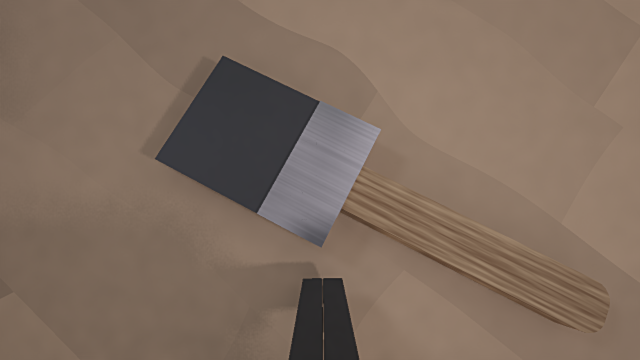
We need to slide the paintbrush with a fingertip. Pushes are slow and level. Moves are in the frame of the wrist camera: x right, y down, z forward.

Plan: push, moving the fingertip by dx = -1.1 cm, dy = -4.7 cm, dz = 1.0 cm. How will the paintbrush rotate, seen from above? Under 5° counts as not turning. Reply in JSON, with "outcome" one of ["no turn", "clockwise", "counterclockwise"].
{"outcome": "clockwise"}

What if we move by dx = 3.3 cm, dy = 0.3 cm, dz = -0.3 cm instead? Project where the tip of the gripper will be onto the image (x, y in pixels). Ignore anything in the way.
[418, 305]

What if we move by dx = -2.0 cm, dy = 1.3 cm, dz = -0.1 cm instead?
[265, 332]

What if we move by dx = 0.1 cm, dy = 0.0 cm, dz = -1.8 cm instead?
[328, 318]

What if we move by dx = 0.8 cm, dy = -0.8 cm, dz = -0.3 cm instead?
[347, 275]
